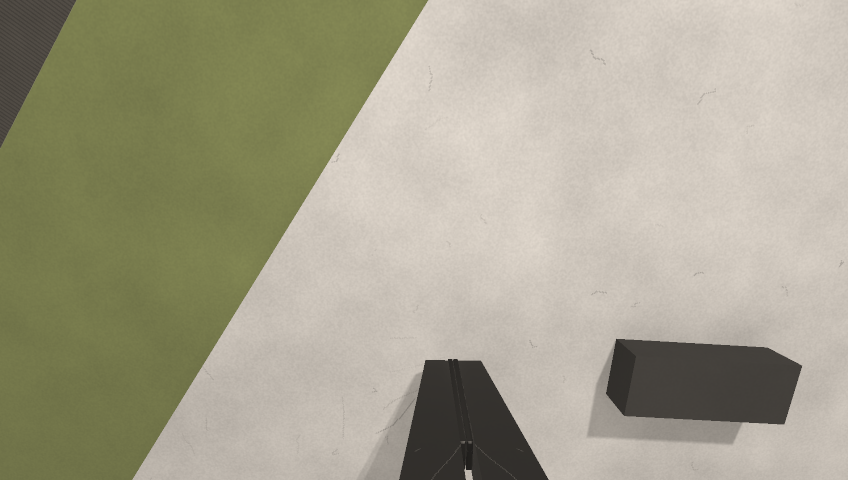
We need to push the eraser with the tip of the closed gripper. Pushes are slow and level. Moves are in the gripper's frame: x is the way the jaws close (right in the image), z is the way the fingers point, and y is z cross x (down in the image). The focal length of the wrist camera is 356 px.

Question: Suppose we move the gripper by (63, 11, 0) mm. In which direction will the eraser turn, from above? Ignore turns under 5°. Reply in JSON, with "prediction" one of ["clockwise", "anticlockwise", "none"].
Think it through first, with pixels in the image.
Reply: The push goes from (452, 369) to (647, 400).
In the image, it goes mostly right.
The center of mass is at (698, 380).
The push's line passes below the center of mass.
Pushing right, below the center of mass, turns it counterclockwise.
Answer: {"prediction": "anticlockwise"}
